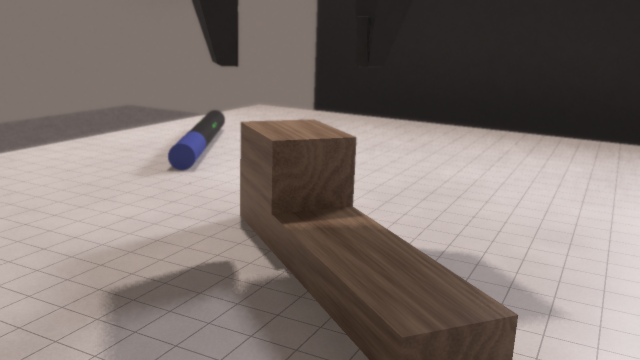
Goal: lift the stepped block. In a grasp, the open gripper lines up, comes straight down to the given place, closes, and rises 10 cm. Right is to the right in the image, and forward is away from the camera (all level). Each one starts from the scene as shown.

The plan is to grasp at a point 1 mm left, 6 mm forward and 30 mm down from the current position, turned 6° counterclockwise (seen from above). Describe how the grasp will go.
It's held firmly, and lifts cleanly.

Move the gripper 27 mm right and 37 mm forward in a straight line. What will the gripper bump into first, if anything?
Nothing

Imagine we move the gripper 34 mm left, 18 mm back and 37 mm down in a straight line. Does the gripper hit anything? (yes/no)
yes
